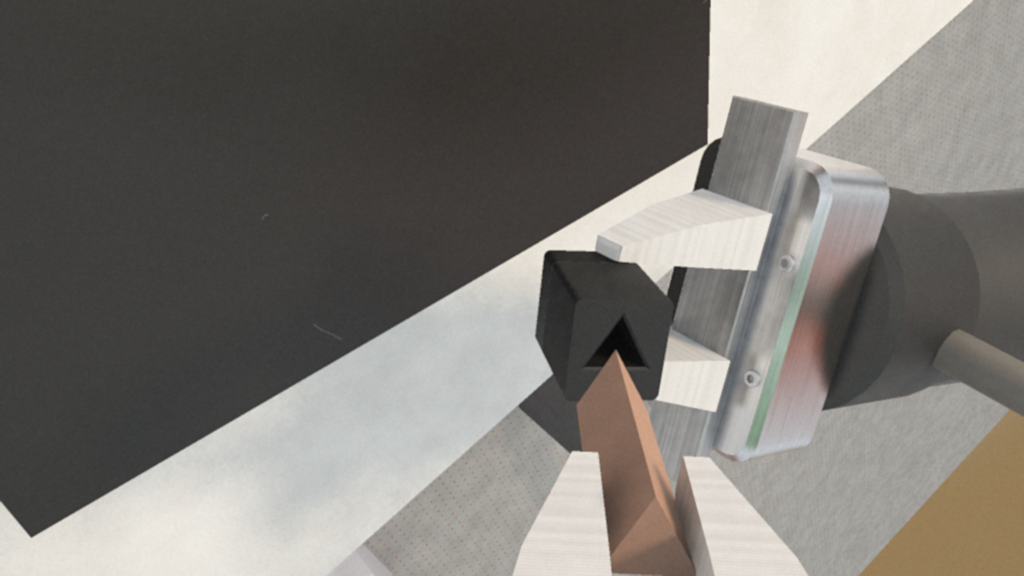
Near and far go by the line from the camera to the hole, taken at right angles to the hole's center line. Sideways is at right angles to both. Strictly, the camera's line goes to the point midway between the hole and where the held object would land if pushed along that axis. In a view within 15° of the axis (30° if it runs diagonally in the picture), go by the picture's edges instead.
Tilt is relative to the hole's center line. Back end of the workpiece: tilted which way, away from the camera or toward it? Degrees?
Toward the camera, 11°

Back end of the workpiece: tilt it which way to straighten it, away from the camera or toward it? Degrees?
Away from the camera, 11°

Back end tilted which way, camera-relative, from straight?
Toward the camera.

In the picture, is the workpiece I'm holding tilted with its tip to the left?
No

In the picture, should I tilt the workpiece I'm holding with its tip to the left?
Yes

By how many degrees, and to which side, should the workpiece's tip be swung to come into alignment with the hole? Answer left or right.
7 degrees, left

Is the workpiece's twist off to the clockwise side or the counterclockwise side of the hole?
counterclockwise

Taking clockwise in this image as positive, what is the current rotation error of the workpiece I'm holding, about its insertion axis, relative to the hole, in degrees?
-2°

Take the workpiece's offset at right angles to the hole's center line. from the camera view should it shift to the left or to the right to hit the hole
to the right

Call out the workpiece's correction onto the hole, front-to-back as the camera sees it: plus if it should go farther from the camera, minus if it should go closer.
+7 mm

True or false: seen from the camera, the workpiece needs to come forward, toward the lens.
False

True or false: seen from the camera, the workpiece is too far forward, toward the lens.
True
